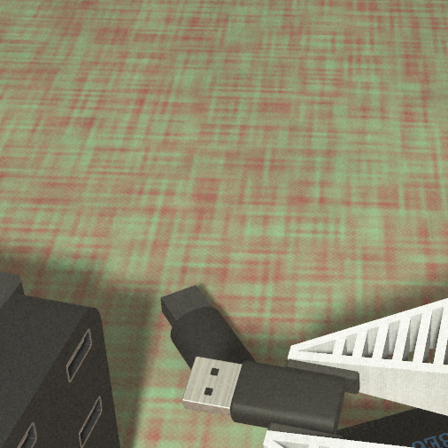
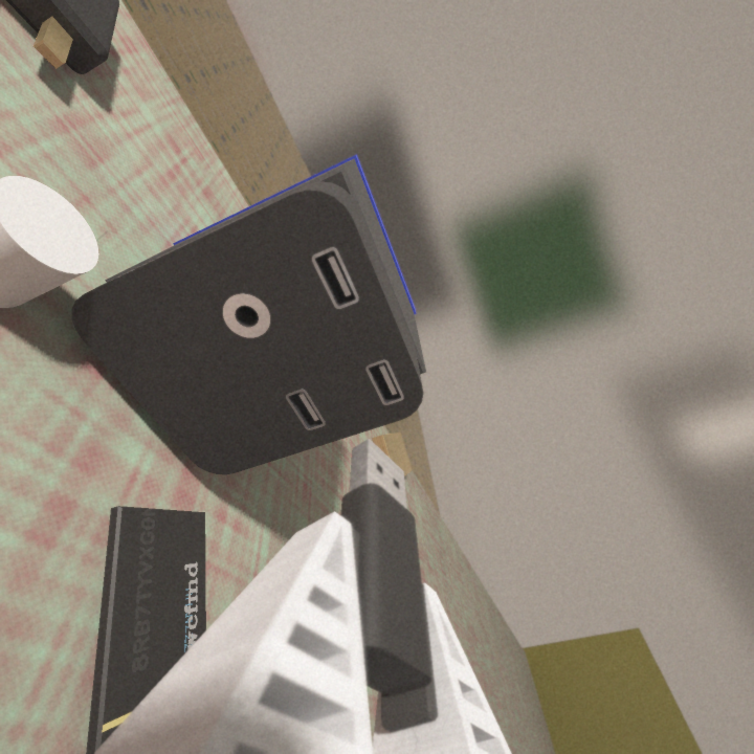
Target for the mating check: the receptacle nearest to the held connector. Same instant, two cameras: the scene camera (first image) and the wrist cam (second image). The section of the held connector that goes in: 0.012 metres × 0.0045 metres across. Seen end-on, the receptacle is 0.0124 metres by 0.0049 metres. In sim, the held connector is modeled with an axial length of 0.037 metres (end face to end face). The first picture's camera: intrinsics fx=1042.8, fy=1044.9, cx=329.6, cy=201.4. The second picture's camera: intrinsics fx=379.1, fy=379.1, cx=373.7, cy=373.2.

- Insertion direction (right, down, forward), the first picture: [-0.97, -0.15, 0.17]
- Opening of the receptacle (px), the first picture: (79, 355)

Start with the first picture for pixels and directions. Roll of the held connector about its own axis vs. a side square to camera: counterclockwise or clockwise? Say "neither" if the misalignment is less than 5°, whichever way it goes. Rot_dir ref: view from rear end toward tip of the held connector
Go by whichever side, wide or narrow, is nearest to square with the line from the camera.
Clockwise
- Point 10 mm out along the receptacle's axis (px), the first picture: (118, 362)

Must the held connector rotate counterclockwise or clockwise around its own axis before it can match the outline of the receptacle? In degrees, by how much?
Clockwise, 15.7°
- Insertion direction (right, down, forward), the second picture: [0.01, -0.52, 0.85]
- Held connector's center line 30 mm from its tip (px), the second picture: (380, 615)
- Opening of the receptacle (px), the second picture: (385, 383)
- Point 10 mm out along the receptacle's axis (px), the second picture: (386, 405)

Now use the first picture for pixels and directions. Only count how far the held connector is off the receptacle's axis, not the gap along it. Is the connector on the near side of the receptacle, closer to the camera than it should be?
No
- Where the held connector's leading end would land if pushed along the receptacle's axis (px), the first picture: (80, 360)

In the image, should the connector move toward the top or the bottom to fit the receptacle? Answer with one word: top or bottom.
top

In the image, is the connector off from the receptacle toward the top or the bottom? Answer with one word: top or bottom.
bottom
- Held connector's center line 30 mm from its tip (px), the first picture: (312, 403)

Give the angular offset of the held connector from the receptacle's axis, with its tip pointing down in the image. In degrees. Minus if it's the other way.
+0.8
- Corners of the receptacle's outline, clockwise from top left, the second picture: (367, 367), (385, 361), (401, 398), (385, 403)
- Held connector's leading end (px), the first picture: (189, 382)
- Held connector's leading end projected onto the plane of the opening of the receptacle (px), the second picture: (378, 385)
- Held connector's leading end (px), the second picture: (378, 459)
